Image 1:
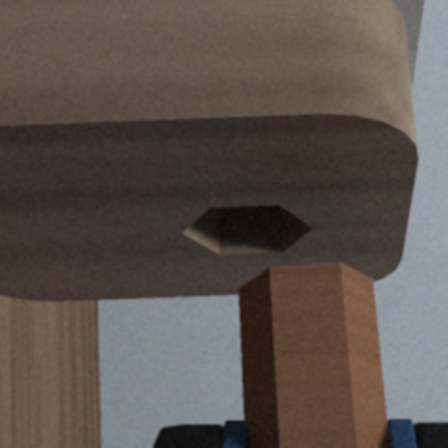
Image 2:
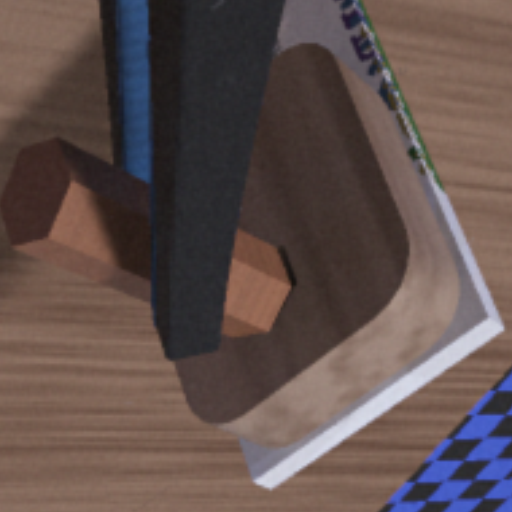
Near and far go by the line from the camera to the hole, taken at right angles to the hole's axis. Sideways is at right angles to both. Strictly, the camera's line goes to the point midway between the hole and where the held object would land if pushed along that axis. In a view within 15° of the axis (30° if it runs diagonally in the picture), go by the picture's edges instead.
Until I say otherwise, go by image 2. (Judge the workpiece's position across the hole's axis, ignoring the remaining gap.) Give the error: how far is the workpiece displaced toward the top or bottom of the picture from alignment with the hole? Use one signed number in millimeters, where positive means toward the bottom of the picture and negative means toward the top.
+1 mm

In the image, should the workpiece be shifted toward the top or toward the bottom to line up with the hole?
Toward the top

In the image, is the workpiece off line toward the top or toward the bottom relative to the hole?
Toward the bottom

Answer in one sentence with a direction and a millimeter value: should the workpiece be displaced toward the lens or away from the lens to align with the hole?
It should be displaced 5 mm away from the lens.

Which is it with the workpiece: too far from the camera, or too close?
Too close to the camera, 5 mm.

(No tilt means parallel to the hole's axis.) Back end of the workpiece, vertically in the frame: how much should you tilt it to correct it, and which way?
4°, up
